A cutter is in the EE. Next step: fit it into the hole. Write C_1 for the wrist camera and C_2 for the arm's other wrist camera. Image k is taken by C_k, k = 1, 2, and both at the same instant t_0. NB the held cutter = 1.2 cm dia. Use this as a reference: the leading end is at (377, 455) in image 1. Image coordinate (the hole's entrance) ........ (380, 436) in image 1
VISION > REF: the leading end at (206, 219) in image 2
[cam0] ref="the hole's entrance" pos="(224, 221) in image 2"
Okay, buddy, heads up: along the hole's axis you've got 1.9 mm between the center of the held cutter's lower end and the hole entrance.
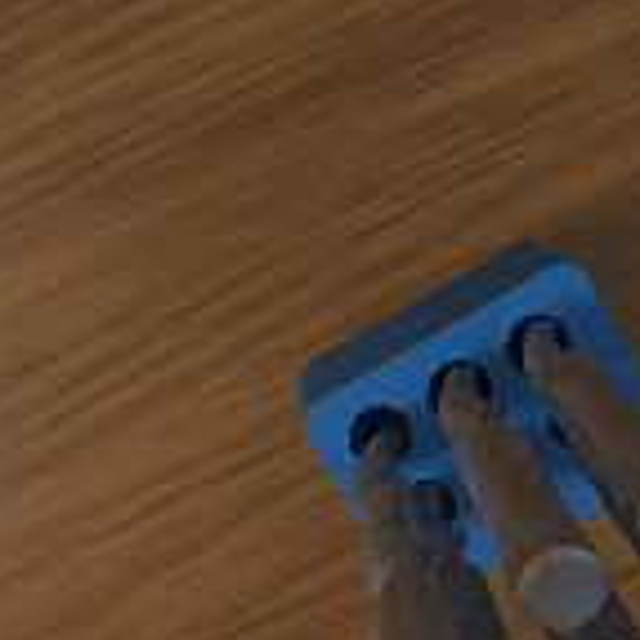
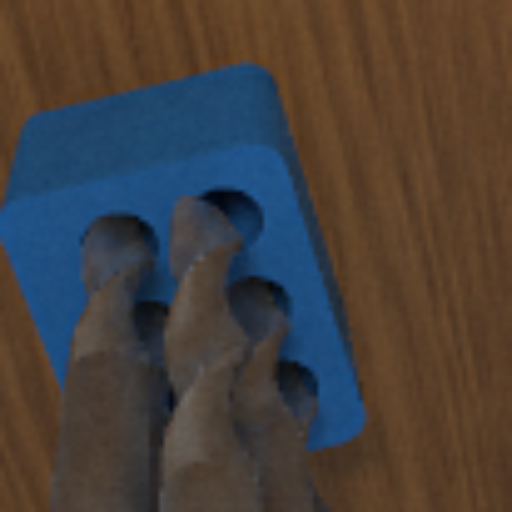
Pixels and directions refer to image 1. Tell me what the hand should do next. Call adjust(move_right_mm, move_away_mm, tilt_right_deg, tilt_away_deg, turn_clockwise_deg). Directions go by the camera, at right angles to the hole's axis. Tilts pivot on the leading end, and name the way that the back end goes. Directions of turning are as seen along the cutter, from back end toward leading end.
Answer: adjust(1.4, -3.0, 1, 0, 0)
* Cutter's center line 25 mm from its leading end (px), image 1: (387, 500)
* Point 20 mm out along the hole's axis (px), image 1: (389, 469)
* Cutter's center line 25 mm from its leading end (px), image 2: (207, 299)
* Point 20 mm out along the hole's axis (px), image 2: (227, 285)
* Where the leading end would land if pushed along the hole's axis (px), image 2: (205, 213)
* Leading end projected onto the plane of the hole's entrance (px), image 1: (377, 452)
